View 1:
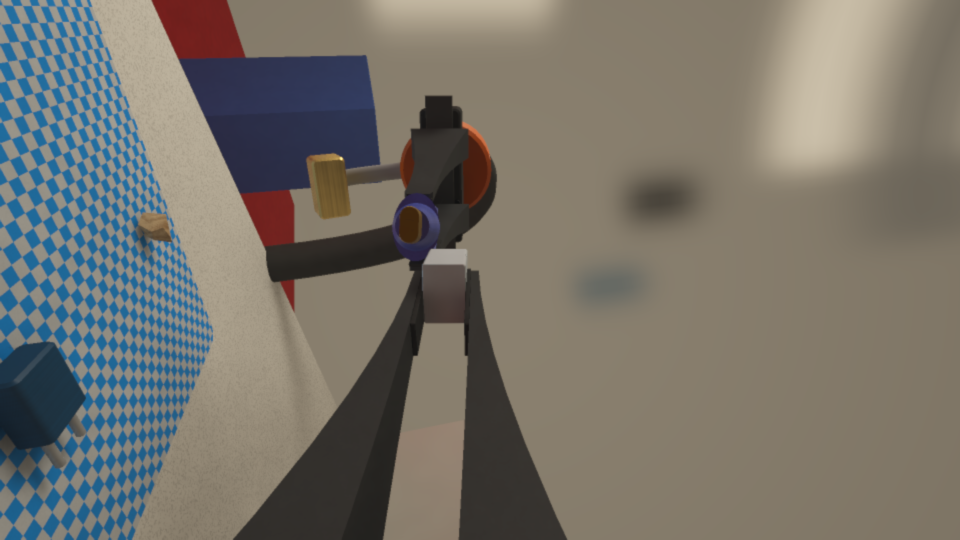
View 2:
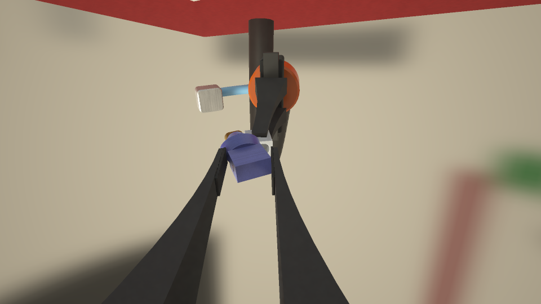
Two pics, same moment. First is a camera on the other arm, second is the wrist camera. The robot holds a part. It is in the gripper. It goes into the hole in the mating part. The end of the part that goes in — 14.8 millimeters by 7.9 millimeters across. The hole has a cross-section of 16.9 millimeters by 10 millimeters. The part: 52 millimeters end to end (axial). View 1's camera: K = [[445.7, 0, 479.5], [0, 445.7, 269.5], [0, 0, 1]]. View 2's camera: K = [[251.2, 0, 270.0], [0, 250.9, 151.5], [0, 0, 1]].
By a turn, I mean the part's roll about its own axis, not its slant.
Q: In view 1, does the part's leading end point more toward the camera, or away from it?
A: toward
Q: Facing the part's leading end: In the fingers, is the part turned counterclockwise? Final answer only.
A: no
